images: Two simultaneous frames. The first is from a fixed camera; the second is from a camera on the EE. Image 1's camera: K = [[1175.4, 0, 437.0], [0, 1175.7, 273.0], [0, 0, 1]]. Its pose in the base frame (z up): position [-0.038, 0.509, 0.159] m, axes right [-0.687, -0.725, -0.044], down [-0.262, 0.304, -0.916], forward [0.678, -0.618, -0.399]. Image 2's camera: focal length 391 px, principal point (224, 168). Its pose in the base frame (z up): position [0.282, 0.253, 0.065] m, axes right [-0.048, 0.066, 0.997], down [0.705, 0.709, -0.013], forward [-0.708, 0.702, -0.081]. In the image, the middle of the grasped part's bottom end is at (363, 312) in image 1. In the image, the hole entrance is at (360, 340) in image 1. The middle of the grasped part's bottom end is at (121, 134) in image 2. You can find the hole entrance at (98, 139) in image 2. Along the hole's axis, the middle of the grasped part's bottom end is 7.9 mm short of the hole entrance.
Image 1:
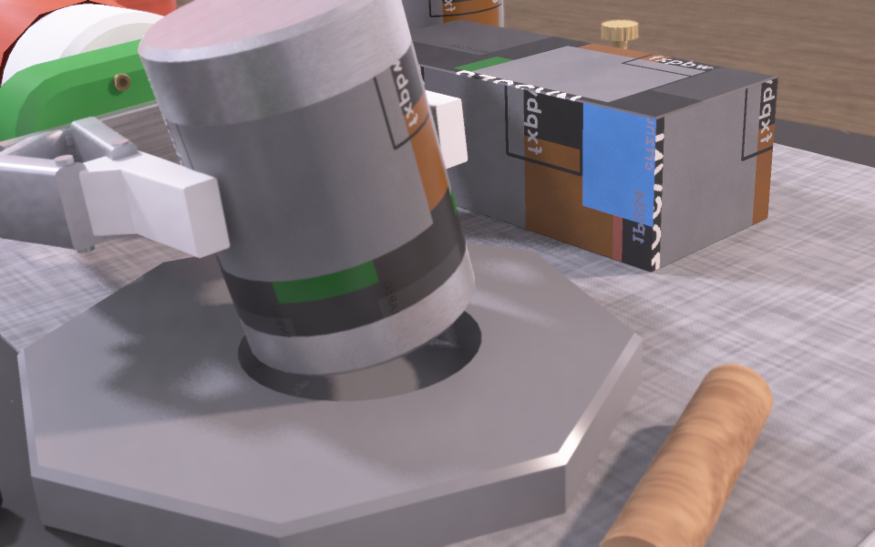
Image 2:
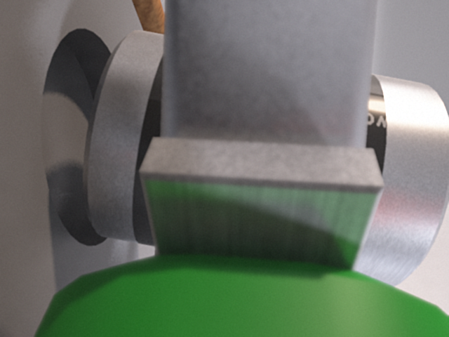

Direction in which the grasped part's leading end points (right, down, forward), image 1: [0.24, 0.86, 0.46]
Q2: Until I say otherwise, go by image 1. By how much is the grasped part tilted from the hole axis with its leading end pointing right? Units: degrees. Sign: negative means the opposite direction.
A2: 12
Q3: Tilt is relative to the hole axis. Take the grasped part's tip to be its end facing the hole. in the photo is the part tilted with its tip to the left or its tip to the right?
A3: right
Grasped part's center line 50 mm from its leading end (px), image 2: (278, 163)
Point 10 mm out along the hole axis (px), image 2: (128, 138)
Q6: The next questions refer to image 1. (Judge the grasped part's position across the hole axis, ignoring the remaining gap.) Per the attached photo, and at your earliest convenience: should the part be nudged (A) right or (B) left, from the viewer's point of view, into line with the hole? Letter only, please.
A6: B
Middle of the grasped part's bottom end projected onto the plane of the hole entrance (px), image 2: (96, 134)
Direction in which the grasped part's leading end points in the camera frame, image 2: [-0.98, -0.18, 0.00]
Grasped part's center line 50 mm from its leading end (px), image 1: (309, 145)
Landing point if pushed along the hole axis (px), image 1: (365, 338)
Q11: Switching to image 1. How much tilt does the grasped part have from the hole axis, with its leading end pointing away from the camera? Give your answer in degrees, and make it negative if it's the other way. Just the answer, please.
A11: 3
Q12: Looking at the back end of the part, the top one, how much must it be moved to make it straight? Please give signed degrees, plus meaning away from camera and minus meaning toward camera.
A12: +3°
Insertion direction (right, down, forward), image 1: [0.04, 0.92, 0.40]
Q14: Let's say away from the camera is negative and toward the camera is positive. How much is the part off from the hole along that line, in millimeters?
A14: -1.0 mm
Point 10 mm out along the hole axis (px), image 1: (357, 307)
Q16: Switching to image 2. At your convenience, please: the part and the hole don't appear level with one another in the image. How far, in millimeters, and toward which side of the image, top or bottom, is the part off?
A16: Toward the top, 1.4 mm
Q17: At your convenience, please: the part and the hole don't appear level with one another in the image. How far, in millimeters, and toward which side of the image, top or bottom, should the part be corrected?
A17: Toward the bottom, 1.4 mm
